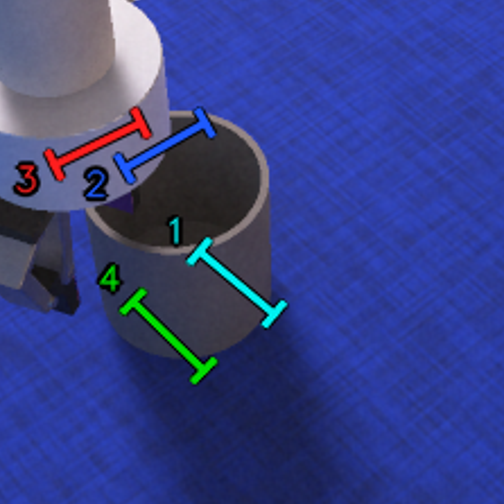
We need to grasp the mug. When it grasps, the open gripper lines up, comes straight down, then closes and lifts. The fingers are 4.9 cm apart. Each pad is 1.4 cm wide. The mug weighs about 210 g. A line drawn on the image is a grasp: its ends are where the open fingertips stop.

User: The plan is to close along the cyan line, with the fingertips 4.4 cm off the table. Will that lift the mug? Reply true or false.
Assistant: true
